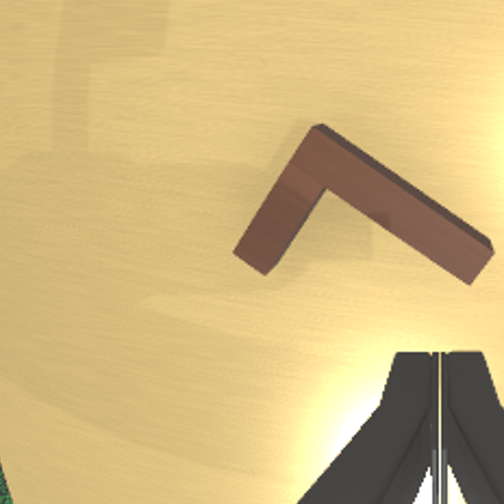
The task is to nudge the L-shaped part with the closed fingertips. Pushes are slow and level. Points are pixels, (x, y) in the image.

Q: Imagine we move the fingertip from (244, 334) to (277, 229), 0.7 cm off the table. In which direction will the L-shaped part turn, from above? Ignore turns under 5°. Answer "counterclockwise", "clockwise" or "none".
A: clockwise
